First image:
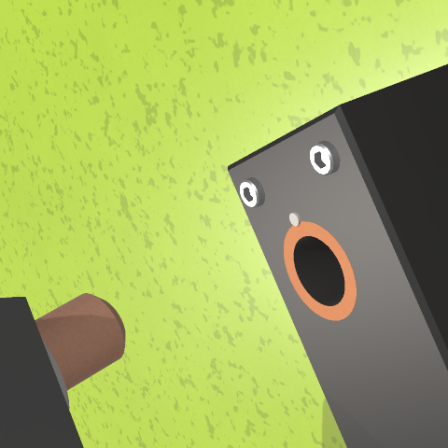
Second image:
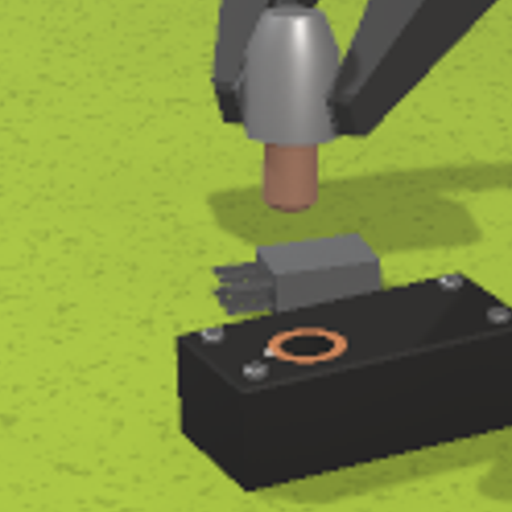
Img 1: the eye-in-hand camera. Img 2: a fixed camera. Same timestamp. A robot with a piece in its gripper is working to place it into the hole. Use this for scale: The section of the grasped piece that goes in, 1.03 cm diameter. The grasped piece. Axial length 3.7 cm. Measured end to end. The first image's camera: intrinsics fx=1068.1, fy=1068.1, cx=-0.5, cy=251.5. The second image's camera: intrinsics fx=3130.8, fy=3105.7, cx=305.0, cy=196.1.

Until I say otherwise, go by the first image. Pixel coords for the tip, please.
(108, 321)

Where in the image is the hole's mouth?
(318, 271)

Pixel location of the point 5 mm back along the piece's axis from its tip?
(80, 338)

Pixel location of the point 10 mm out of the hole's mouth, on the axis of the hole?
(263, 295)

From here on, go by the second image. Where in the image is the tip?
(289, 207)

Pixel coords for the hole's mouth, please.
(307, 345)

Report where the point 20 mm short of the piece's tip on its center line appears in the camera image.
(292, 103)

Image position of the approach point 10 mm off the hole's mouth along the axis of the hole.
(305, 298)

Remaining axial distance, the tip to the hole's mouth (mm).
31.4 mm

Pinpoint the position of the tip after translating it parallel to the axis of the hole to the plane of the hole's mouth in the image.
(294, 359)

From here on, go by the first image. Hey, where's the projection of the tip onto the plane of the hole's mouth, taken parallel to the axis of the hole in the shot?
(288, 245)

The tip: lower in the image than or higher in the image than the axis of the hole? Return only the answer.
higher

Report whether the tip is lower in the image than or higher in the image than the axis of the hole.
higher

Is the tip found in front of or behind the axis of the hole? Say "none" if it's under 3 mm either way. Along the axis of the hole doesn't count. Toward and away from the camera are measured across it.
behind

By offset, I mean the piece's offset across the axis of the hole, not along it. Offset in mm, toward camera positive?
-4.3 mm

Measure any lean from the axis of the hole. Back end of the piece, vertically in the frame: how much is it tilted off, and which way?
6.4°, down

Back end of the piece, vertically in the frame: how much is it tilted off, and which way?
6.4°, down

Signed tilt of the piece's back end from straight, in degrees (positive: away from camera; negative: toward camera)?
-5.6°

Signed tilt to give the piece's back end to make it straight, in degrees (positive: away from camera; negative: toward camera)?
+5.6°

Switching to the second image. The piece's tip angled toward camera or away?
toward

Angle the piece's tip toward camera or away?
away
